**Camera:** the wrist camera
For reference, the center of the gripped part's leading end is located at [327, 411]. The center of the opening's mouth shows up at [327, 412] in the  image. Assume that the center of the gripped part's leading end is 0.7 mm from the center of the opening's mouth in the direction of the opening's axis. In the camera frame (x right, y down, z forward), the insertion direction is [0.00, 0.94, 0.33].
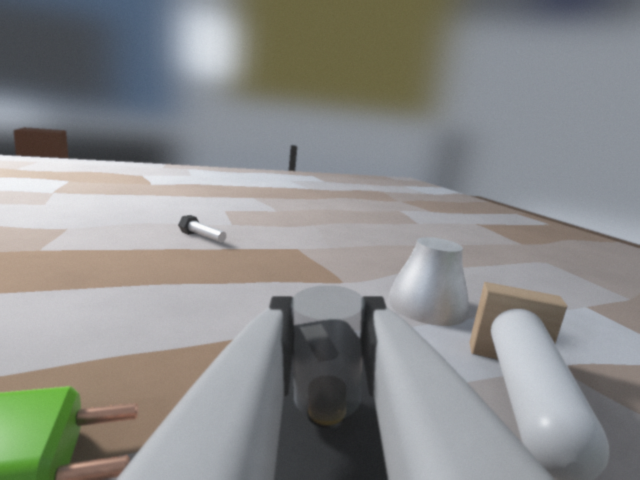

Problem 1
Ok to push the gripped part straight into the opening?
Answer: Yes. It's lined up and straight, so guide it straight in.
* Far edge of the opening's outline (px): [327, 398]
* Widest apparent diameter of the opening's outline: 41 px
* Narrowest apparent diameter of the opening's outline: 30 px
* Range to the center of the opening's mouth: 13.1 cm
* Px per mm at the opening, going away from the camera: 2.5
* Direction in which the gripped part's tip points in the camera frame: [0.00, 0.94, 0.33]
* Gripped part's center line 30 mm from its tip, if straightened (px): [327, 322]
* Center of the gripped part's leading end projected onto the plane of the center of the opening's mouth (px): [327, 413]
